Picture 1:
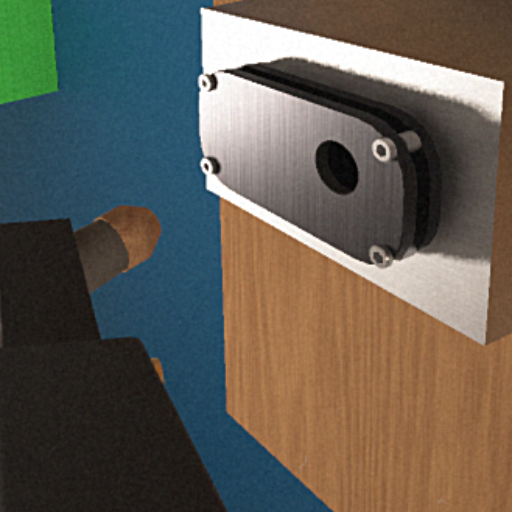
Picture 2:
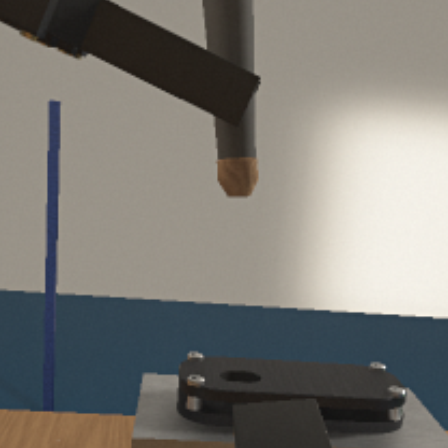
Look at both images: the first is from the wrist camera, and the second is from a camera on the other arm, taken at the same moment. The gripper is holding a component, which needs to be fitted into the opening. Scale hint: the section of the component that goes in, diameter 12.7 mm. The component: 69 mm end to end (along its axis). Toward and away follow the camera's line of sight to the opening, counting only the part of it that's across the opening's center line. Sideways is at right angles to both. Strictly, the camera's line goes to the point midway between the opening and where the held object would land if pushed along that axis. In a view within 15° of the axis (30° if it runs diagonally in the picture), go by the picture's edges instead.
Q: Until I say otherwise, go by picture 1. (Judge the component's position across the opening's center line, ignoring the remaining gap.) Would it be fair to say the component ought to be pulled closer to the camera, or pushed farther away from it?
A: pushed
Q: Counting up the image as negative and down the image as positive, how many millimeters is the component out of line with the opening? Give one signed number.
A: -1 mm
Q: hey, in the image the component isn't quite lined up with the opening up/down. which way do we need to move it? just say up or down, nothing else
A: down
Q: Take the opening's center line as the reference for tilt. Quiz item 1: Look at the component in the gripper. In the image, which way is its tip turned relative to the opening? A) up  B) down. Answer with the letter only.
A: A
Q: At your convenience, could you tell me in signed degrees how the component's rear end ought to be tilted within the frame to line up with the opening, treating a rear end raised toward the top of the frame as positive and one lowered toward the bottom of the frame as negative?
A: +10°
